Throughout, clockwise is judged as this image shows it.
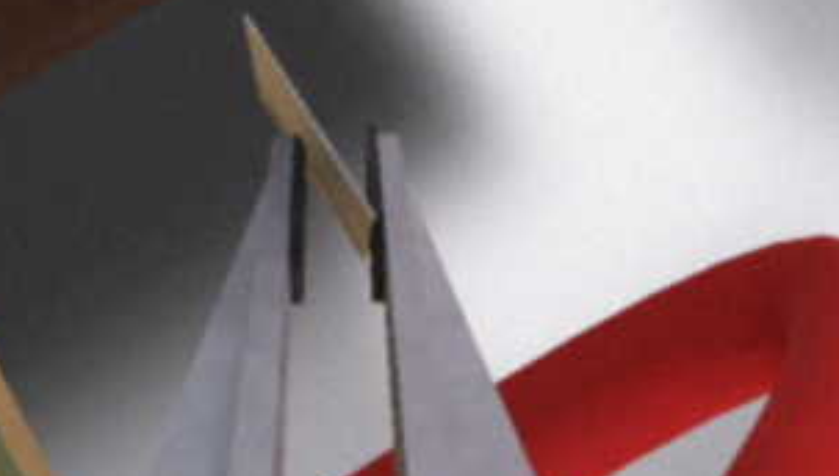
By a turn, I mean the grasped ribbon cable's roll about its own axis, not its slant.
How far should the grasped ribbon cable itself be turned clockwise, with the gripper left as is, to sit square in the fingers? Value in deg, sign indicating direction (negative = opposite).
32
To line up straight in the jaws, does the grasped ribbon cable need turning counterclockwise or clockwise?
clockwise
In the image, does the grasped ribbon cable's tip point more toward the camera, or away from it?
away
